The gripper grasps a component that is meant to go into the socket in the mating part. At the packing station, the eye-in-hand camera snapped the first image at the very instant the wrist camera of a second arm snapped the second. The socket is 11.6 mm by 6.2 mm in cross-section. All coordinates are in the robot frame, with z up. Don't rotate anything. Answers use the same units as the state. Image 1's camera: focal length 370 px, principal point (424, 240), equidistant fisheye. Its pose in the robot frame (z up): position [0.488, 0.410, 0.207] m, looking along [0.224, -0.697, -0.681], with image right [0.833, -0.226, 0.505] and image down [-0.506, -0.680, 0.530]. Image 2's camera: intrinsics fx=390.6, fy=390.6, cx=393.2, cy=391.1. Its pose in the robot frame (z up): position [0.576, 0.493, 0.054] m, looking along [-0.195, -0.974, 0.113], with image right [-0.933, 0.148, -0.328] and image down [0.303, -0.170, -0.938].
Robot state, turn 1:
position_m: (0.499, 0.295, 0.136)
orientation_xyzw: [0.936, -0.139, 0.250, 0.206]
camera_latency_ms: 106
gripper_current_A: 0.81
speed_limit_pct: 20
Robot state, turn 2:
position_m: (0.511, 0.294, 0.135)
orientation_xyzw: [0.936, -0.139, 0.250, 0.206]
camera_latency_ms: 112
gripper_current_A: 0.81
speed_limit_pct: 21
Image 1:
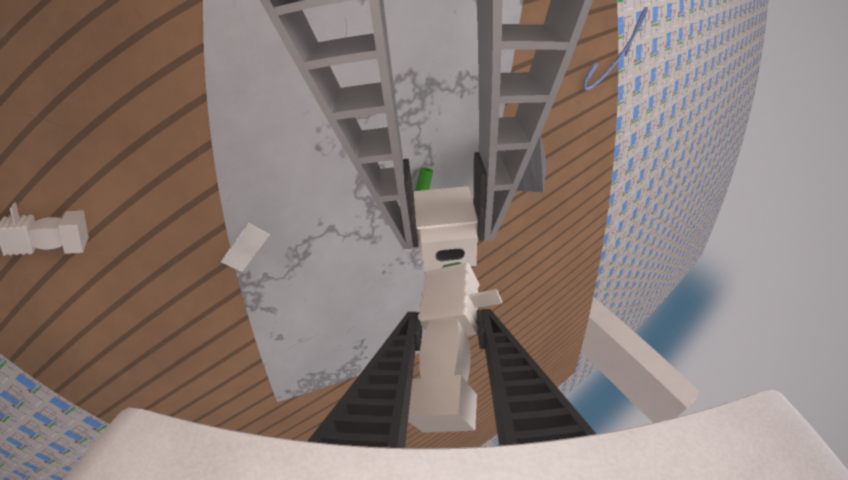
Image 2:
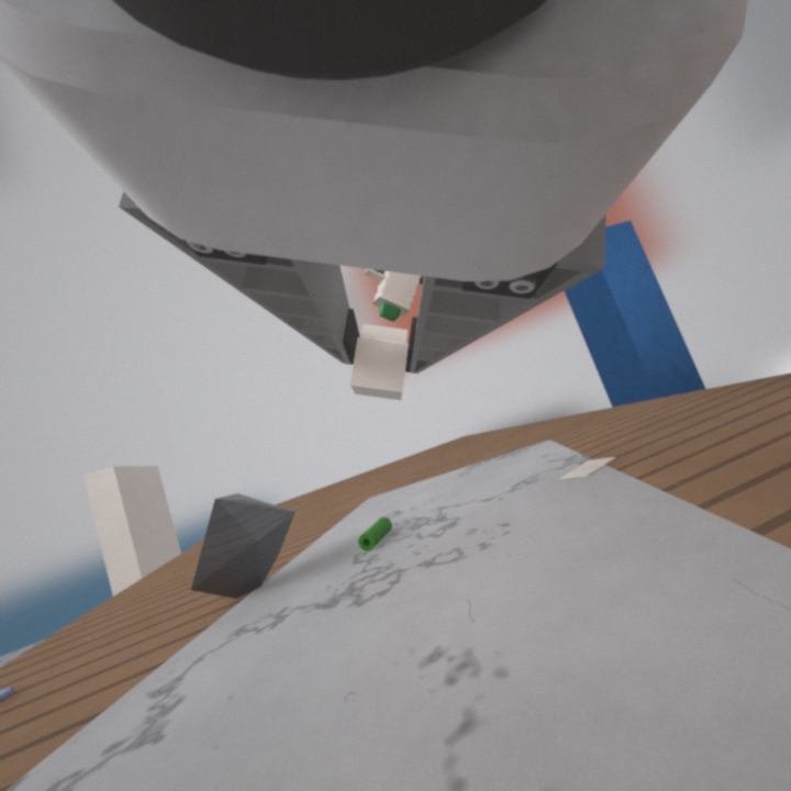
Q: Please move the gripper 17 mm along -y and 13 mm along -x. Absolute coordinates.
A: (0.498, 0.277, 0.135)
